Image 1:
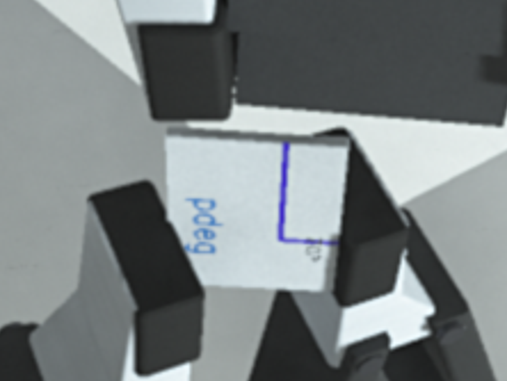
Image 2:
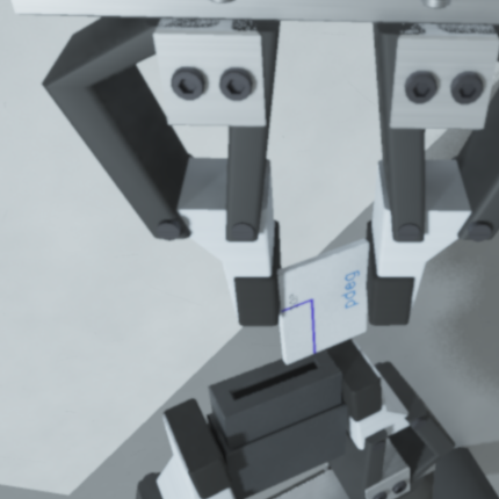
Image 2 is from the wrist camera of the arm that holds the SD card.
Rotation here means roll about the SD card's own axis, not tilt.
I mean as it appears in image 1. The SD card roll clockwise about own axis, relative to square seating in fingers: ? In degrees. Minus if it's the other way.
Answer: 27

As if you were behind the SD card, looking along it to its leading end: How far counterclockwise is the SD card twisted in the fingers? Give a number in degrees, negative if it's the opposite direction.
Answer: 27

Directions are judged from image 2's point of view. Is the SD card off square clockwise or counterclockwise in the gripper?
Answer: Counterclockwise

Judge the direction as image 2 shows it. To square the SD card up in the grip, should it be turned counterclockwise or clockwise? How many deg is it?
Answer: 27° clockwise
